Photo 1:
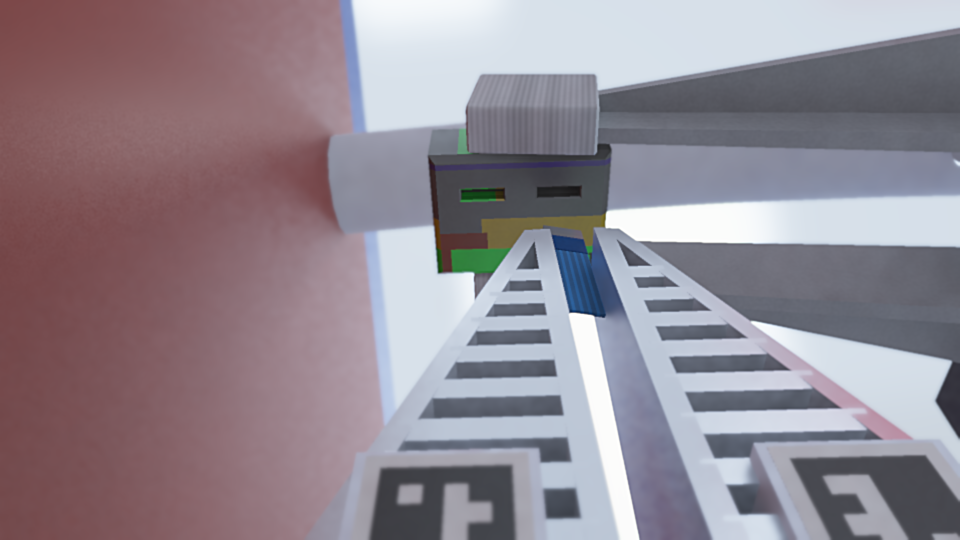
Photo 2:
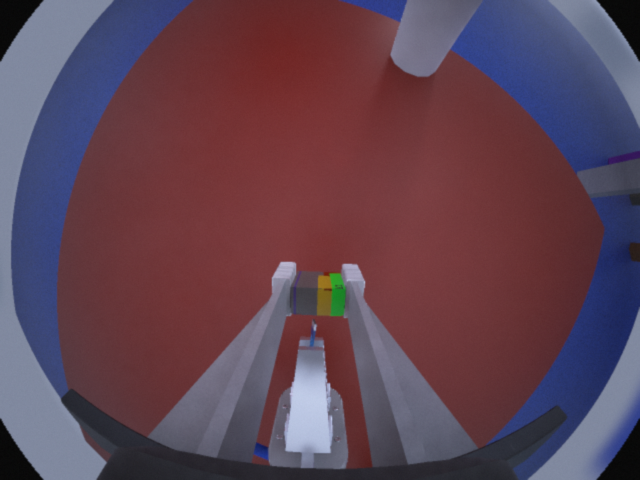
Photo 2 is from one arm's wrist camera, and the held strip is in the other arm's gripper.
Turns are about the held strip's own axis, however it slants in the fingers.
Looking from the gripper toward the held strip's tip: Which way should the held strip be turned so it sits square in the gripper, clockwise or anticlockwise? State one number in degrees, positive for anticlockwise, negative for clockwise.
11

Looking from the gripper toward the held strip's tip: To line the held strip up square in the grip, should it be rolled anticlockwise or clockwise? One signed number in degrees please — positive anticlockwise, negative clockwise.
11

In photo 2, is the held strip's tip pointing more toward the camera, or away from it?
toward
